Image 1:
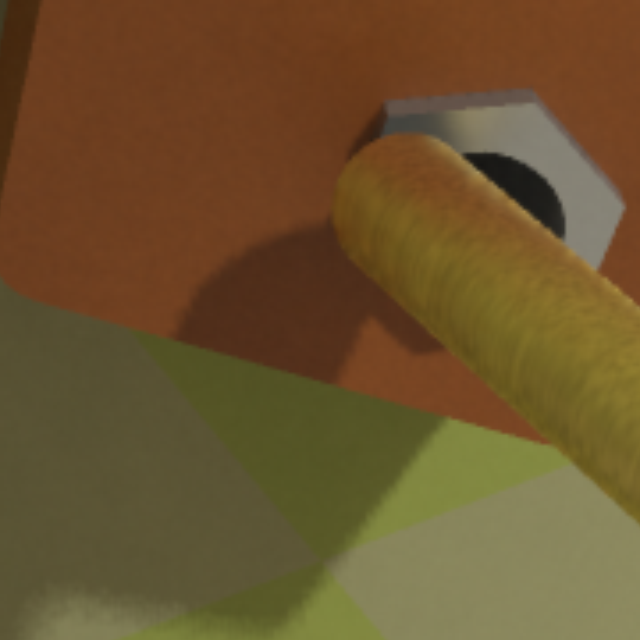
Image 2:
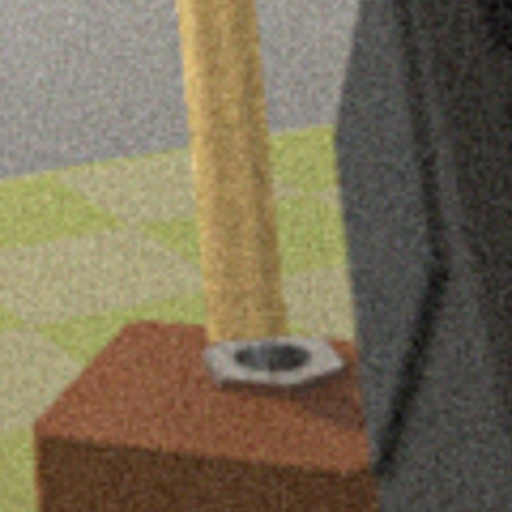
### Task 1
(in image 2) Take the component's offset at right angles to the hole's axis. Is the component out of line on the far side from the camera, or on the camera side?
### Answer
On the camera side, 7 mm.
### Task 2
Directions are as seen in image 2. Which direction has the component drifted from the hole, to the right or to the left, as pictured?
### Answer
It has drifted to the left.
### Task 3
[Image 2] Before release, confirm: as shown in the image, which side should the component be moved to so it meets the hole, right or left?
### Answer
Right
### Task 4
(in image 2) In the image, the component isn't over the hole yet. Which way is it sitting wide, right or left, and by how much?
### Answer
Left, 4 mm
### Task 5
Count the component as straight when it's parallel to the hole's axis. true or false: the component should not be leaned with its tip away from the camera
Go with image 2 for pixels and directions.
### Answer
false
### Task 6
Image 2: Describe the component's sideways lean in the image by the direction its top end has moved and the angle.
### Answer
Left, 5°
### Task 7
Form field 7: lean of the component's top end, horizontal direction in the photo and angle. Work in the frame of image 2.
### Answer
Left, 5°
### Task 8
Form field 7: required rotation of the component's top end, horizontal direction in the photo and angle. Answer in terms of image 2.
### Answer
Right, 5°
